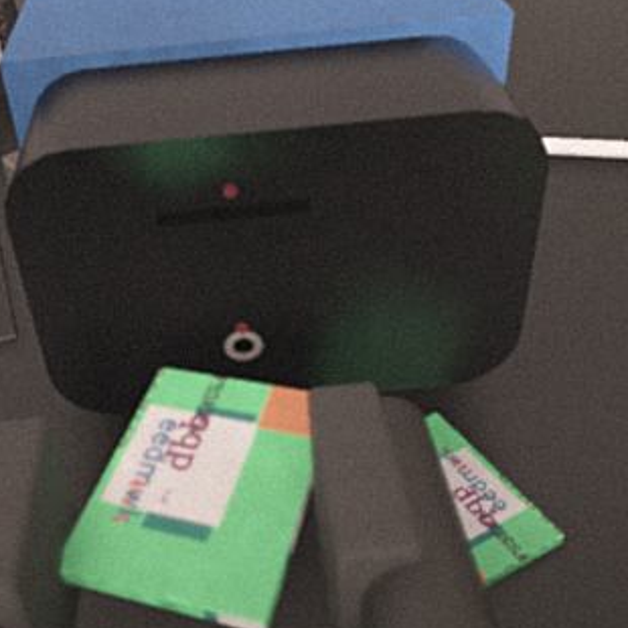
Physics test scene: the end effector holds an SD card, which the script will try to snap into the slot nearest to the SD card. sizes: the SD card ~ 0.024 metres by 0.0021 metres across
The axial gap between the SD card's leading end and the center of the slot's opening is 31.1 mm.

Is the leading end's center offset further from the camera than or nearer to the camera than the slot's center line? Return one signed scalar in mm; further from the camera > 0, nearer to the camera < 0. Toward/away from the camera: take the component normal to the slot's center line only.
7.5

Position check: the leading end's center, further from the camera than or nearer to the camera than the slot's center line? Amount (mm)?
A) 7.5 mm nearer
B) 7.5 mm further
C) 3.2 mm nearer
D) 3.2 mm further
B

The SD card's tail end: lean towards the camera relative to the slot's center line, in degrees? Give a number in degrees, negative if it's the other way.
-1.1

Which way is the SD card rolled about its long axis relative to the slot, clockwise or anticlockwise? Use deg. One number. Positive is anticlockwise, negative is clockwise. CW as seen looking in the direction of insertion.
1.4

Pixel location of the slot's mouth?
(231, 213)

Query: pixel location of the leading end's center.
(246, 386)

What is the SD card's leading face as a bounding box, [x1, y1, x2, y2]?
[162, 367, 336, 407]

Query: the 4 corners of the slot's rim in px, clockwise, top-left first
(153, 213), (309, 198), (309, 212), (155, 227)

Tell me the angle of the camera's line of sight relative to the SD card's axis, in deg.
49.2 degrees

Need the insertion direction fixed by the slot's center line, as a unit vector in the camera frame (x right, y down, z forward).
[-0.04, -0.59, 0.81]

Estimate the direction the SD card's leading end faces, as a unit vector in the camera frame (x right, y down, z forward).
[0.33, -0.60, 0.73]

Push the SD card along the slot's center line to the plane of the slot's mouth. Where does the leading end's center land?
(233, 252)

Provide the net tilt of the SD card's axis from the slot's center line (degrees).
21.4 degrees
